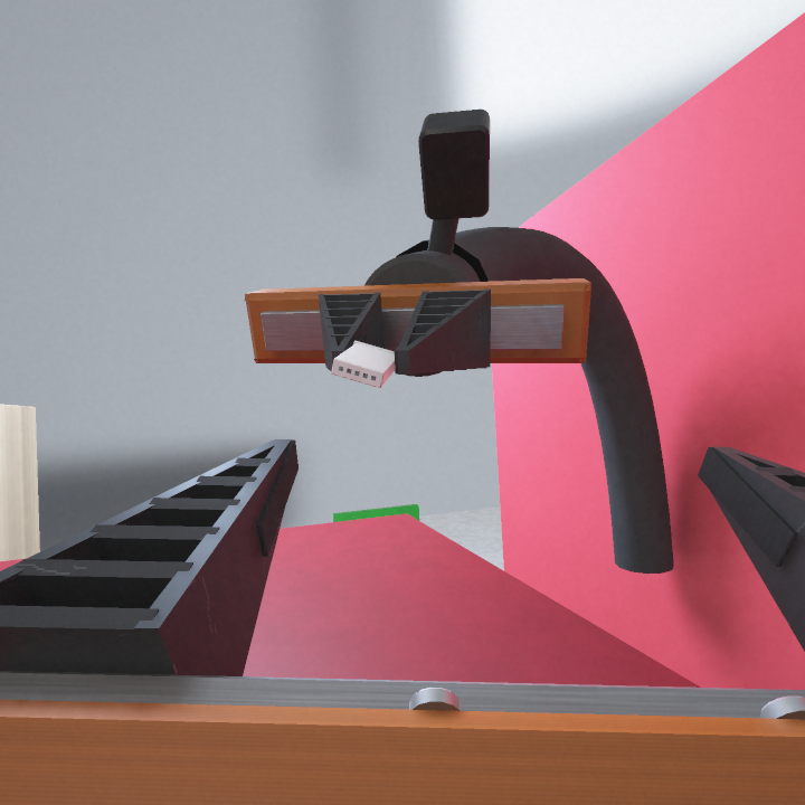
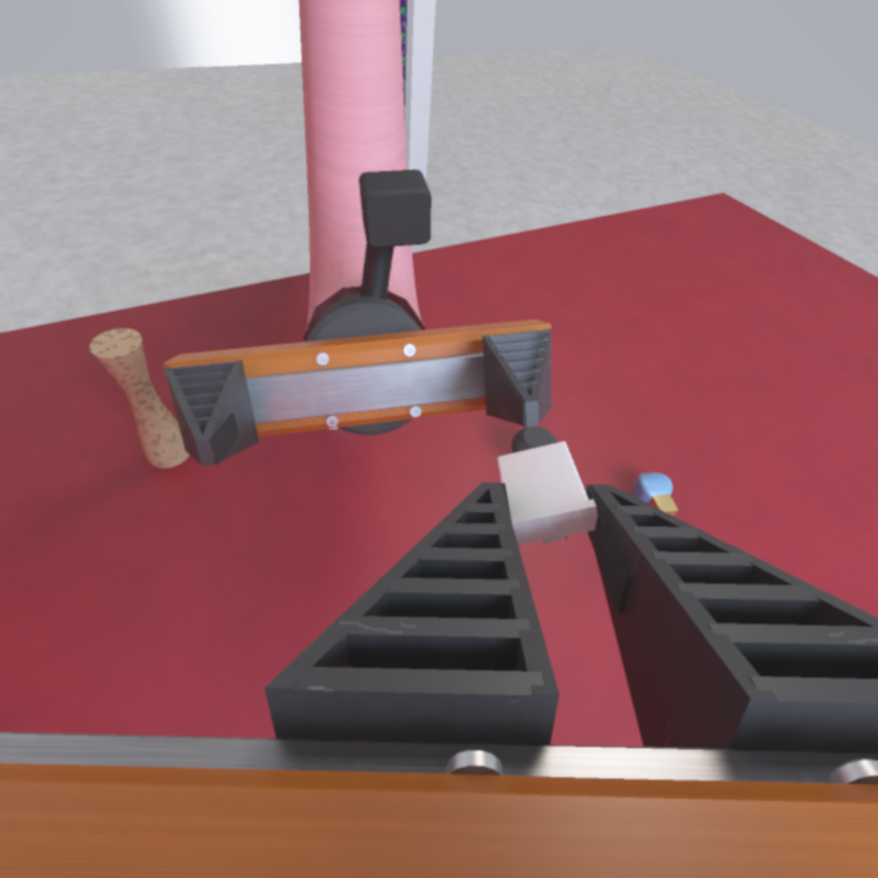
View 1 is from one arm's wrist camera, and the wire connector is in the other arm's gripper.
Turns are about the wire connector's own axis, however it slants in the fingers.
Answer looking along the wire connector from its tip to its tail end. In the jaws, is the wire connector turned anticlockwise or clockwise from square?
Clockwise
